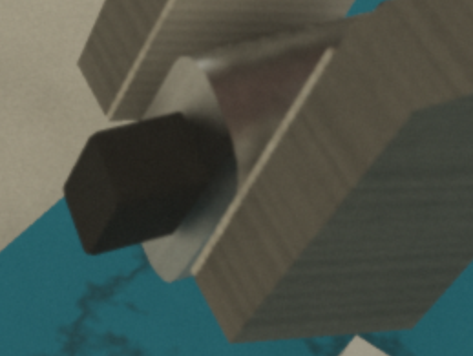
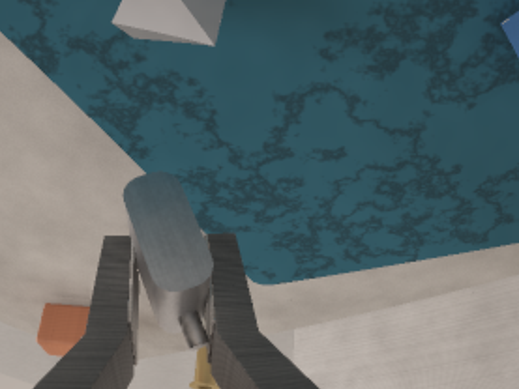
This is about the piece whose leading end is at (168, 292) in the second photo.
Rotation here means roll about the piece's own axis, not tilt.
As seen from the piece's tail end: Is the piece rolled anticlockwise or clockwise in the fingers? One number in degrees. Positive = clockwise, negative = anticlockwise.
-18
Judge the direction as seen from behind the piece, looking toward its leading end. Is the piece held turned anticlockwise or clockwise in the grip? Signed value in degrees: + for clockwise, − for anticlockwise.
-18
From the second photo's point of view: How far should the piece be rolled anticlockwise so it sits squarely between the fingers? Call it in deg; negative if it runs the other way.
-18
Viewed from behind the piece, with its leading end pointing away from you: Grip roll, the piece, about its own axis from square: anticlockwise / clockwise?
Anticlockwise
